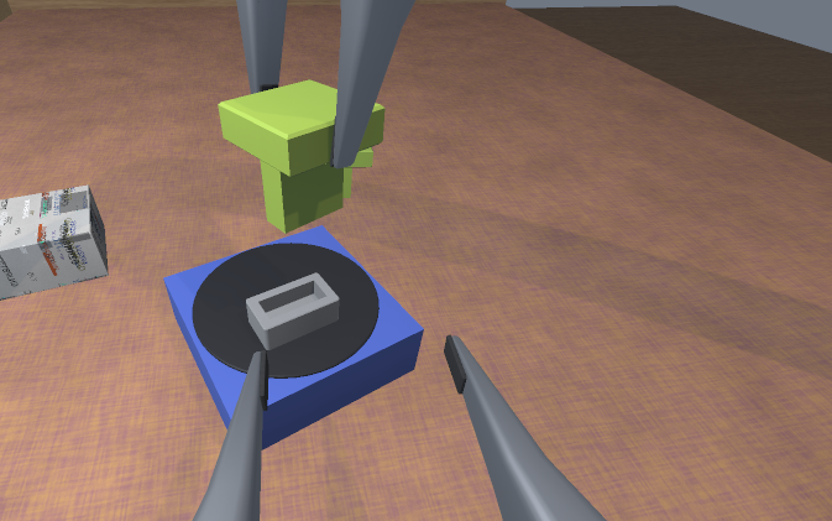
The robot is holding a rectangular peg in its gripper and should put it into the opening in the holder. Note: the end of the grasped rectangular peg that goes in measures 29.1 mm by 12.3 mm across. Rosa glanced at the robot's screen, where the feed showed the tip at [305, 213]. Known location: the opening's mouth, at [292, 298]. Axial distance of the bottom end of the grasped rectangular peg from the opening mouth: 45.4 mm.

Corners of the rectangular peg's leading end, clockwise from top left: [267, 220], [323, 196], [343, 207], [285, 233]
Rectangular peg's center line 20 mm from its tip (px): [303, 167]
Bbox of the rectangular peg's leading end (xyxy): [267, 196, 343, 233]
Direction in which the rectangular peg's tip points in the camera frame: [0.01, 0.78, 0.63]
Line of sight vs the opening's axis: 45°
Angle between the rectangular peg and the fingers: 9°
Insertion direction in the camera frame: [-0.02, 0.75, 0.66]
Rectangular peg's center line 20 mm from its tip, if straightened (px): [305, 169]
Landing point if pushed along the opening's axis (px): [307, 294]
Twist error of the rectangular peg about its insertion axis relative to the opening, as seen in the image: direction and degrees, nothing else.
counterclockwise 9°
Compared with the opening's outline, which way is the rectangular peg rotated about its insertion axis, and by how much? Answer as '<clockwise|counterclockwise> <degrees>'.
counterclockwise 9
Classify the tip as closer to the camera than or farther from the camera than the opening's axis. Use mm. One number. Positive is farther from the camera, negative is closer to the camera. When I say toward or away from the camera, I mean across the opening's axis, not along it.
+2
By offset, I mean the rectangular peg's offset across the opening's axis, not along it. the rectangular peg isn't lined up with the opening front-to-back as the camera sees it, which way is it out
back, away from the camera
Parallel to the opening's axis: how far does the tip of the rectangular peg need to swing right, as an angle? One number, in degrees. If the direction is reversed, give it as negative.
-1
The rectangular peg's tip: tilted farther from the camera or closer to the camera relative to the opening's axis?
Closer
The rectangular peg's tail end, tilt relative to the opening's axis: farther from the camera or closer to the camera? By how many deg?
3° farther
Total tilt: 3°
